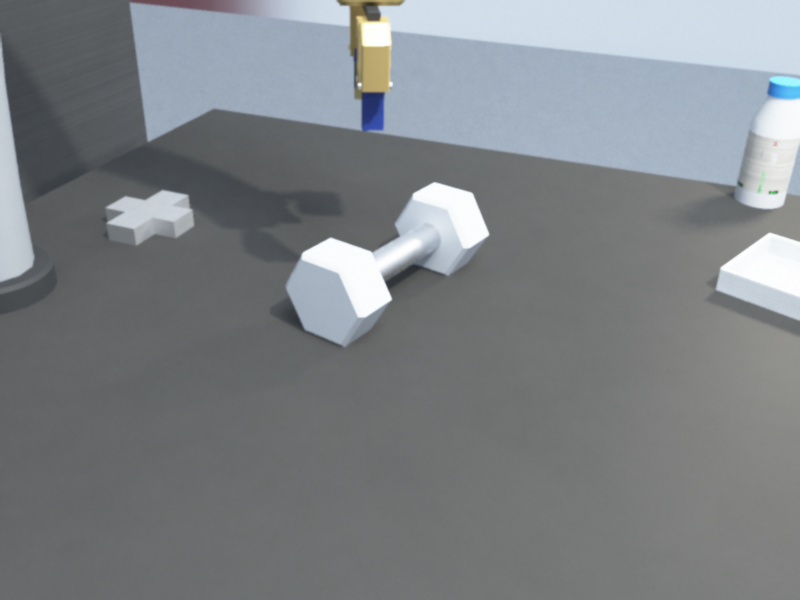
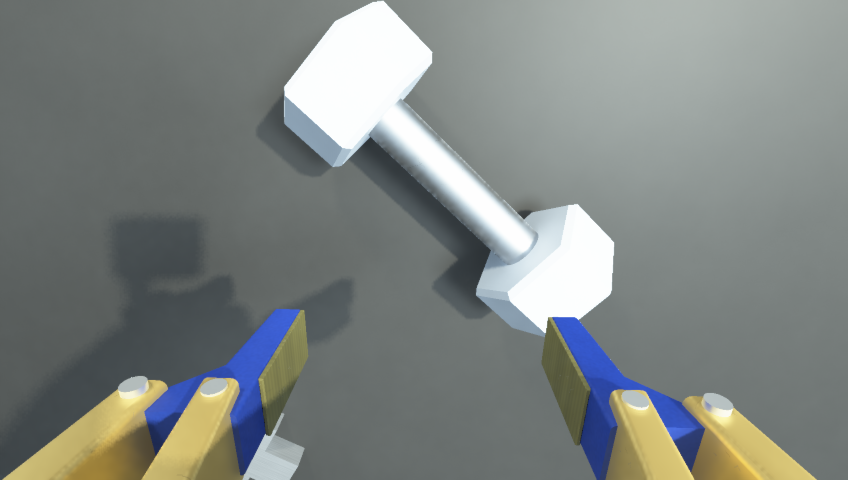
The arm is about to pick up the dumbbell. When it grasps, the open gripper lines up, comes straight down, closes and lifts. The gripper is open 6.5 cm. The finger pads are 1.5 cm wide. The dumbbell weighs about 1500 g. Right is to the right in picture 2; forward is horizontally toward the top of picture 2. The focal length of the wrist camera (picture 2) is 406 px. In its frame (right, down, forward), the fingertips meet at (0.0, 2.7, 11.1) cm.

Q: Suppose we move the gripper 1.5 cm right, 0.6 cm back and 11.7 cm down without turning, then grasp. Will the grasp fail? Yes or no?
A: Yes
